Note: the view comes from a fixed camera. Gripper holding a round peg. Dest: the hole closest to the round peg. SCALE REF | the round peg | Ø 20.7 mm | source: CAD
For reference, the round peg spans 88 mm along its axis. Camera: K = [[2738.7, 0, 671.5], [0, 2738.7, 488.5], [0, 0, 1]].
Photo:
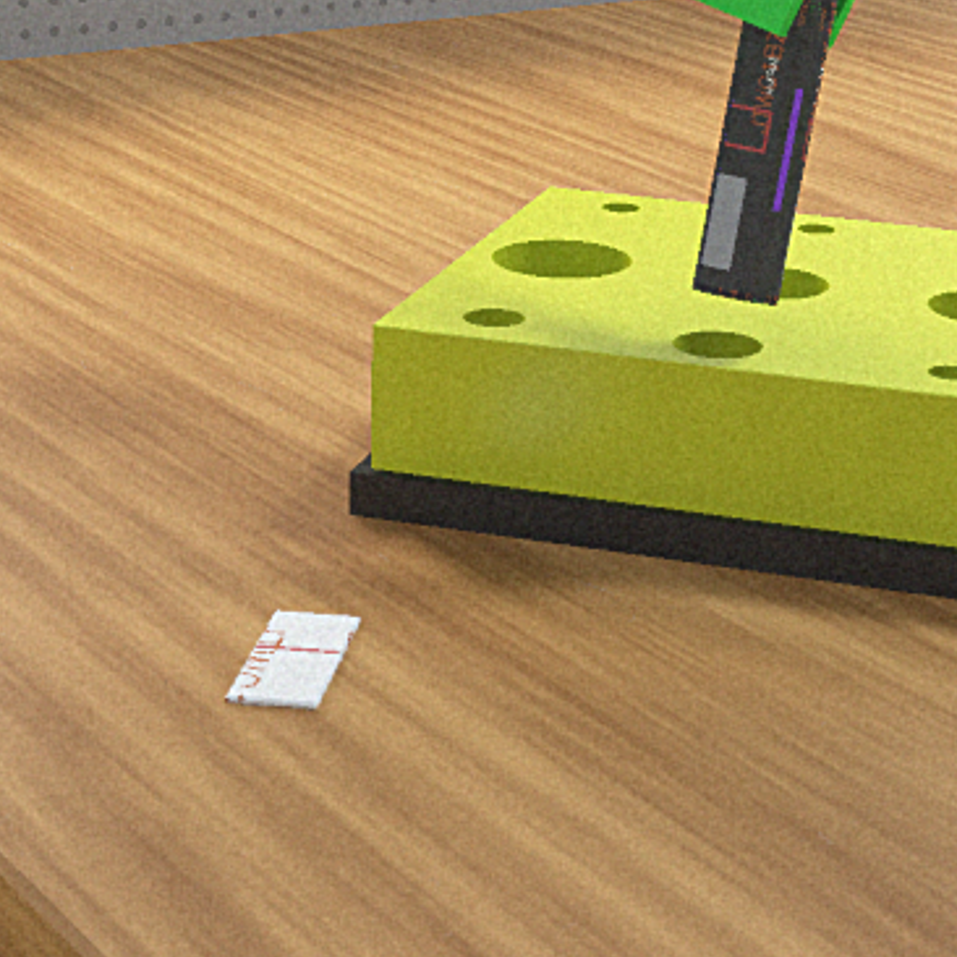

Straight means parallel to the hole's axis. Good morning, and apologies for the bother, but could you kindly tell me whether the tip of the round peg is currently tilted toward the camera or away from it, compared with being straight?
Toward

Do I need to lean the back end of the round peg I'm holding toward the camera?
Yes.

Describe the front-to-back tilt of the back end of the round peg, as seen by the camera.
Leaning away from the camera

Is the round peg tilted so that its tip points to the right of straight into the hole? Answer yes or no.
no

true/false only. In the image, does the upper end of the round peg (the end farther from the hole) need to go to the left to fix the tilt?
true

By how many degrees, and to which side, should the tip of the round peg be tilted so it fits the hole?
8.1° to the right

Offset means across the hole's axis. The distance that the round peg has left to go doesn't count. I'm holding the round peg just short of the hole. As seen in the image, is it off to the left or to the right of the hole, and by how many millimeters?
To the right, 3.4 mm

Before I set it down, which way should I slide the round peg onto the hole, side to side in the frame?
Left

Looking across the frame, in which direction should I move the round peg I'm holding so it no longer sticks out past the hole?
To the left.
